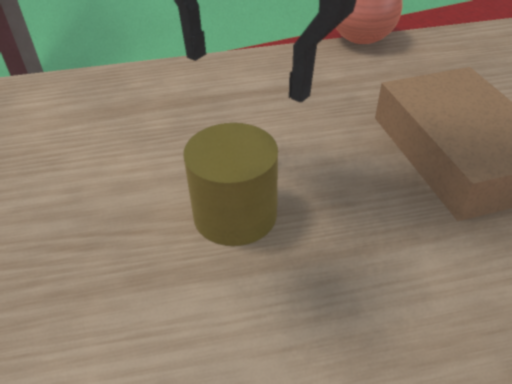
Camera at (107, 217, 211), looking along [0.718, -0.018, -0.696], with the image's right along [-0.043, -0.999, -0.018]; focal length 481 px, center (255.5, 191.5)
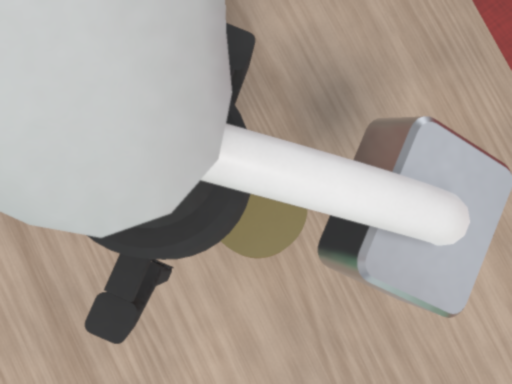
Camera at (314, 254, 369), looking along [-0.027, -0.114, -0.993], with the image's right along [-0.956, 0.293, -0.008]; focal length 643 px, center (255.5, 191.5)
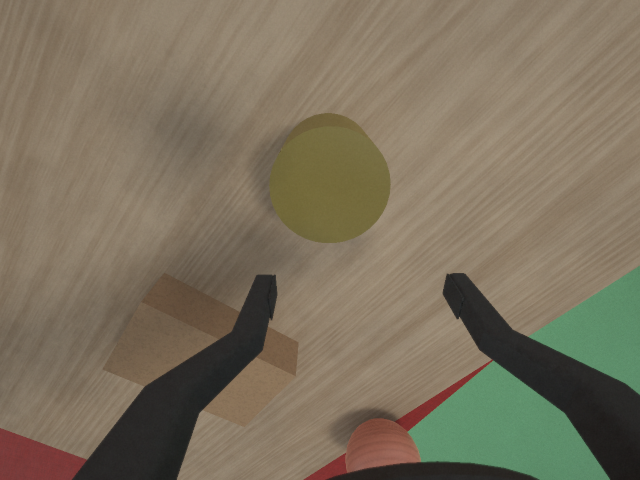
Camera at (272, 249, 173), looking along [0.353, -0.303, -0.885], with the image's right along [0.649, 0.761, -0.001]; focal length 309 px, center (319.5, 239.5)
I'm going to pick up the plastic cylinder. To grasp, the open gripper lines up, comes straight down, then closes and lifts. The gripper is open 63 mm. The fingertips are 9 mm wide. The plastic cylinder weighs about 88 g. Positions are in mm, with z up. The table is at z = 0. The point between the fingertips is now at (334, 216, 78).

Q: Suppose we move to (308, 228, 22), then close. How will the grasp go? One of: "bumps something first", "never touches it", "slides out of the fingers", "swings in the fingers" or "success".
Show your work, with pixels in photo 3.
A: Open fingertips: (271, 171) and (399, 170)
Their height above the table: 22 mm
Way in: clear.
The fingers overlap it by 27 mm from their tips.
Width at the pads: 49 mm
Once gripped, the pads press on it head-on.
Weight: about 88 g
Center of mass: (328, 173), 1 mm horizontally from the middle of where it's gripped
The pads can hold that.
Answer: success

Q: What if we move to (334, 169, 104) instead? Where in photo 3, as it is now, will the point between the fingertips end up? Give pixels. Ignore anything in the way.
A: (261, 399)

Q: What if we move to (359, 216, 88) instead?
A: (403, 340)

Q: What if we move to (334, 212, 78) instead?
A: (353, 288)

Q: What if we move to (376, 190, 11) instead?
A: (355, 284)

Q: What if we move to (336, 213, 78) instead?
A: (358, 291)

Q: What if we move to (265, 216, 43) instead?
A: (244, 122)

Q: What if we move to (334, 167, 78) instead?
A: (268, 345)
